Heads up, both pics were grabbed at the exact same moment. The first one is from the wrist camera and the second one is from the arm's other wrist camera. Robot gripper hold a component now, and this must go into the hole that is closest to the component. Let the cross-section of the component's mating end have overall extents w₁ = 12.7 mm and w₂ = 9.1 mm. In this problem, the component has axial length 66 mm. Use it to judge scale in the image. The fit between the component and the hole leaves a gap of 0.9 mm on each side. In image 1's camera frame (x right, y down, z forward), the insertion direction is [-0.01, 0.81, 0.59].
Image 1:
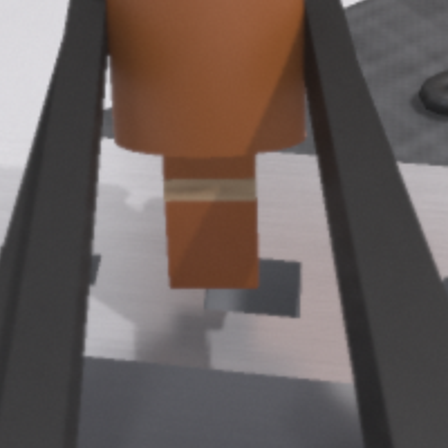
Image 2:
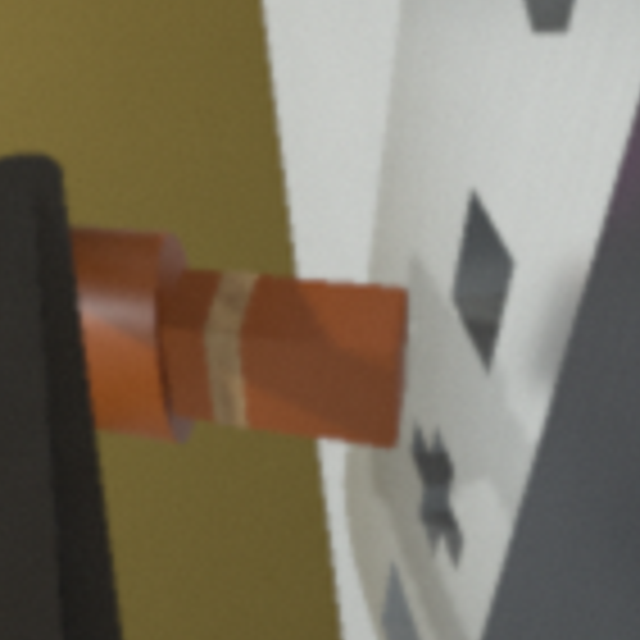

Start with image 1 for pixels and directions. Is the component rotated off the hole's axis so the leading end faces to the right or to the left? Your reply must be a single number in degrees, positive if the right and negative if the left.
5

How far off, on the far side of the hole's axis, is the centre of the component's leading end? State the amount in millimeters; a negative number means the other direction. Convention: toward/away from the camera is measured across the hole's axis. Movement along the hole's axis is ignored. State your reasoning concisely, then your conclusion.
Image 1: leading end at [215, 274], hole at [253, 284]
Image 2: leading end at [402, 369], hole at [480, 281]
Let g be the gap along the axis, d the offset away from image 1's camera, and s the offset to the right in image 1
s ≈ -5.8 mm
In image 1 it looks 1.0 mm out along the axis: 0.64 g + 0.77 d + 0.02 s = 1.0
In image 2 it looks 7.3 mm out along the axis: 0.95 g + 0.23 d - 0.22 s = 7.3
Solving: g = 7.5 mm, d = -4.8 mm
Answer: -4.8

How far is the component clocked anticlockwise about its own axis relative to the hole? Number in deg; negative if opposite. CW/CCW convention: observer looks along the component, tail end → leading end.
3

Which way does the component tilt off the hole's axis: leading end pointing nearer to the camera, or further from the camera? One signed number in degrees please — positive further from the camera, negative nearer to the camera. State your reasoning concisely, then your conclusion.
If it were straight, the component would be seen about 40° from end-on
It's seen about 62° from end-on
Its tail end leans 62 - 40 = 22° further from the camera, so its leading end points nearer to the camera
Answer: -22

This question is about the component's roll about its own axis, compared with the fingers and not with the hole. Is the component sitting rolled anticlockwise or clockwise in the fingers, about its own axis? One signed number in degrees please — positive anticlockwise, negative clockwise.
-5

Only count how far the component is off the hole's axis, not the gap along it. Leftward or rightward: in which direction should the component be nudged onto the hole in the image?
Rightward

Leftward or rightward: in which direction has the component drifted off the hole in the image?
Leftward
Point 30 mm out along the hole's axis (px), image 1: [264, 140]
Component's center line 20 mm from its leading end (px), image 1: [209, 145]
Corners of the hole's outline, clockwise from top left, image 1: [209, 253], [301, 261], [300, 318], [203, 309]
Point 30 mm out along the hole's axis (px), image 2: [150, 309]
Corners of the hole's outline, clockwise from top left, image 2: [471, 184], [515, 262], [488, 377], [450, 297]
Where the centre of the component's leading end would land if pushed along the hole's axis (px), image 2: [489, 362]
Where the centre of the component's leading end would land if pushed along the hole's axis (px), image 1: [213, 307]

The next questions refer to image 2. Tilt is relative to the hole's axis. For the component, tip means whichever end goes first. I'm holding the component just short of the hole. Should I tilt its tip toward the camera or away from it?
Away from the camera.

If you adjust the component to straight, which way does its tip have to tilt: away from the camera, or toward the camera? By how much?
Away from the camera, 19 degrees
